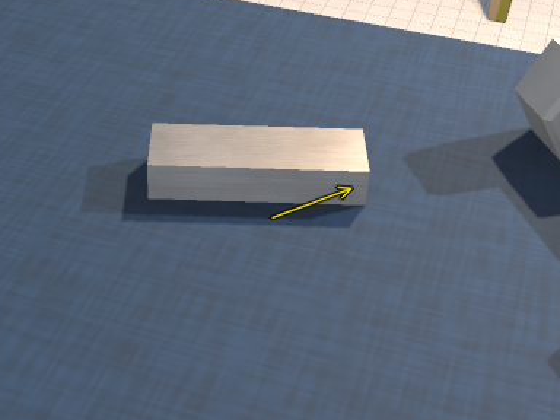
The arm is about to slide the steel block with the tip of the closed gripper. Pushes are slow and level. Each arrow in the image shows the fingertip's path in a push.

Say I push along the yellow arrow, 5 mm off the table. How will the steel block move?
It slides, and turns counterclockwise by about 15° (seen from above).
